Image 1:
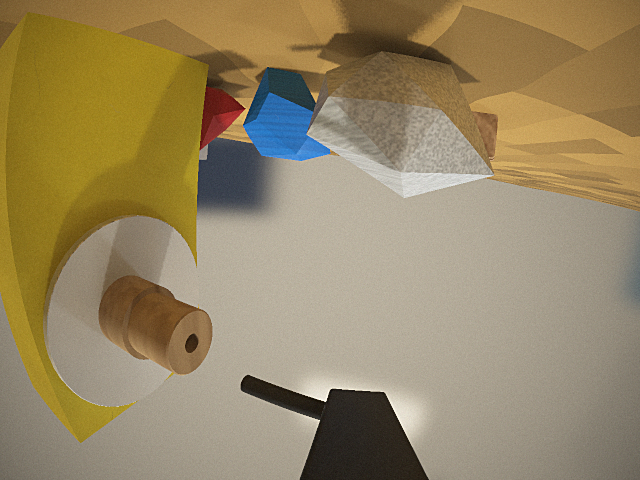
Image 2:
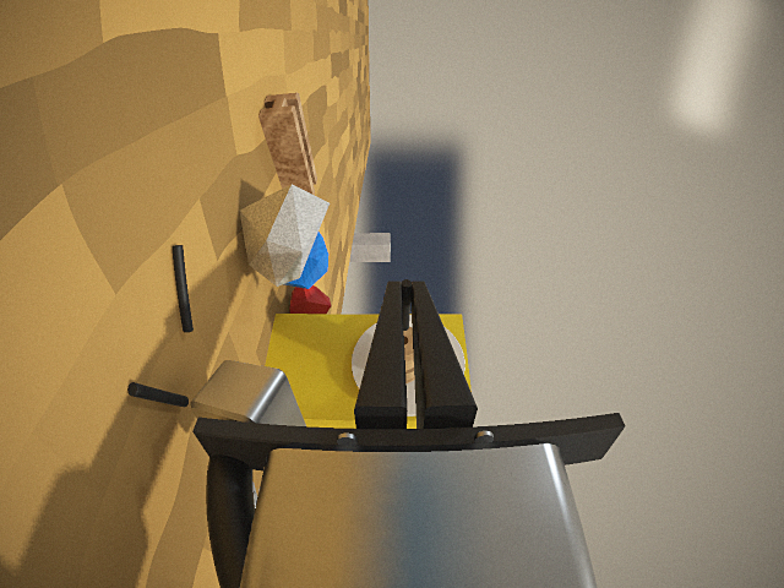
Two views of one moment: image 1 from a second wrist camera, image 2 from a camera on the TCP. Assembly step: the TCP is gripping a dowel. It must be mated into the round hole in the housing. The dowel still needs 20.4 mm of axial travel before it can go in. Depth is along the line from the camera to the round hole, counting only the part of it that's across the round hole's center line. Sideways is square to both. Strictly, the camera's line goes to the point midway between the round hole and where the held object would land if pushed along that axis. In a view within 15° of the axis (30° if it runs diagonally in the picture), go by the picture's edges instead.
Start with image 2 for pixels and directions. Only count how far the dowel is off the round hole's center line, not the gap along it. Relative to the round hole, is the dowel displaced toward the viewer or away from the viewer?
Toward the viewer

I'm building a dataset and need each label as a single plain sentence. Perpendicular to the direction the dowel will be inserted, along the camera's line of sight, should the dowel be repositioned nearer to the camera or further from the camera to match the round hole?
It should be repositioned further from the camera.

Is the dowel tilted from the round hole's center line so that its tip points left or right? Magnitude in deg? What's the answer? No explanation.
0 degrees

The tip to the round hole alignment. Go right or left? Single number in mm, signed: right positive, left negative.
-1
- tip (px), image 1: (244, 382)
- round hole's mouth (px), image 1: (192, 343)
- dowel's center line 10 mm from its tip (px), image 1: (283, 397)
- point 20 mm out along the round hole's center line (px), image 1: (254, 369)
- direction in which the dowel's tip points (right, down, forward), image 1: [-0.94, -0.18, 0.30]
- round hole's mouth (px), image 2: (402, 340)
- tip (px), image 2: (404, 327)
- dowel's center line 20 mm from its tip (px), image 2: (405, 301)
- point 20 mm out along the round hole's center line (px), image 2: (403, 318)
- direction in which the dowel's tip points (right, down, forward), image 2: [0.00, 0.62, 0.78]
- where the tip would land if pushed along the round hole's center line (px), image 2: (403, 348)
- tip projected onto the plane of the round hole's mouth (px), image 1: (179, 352)
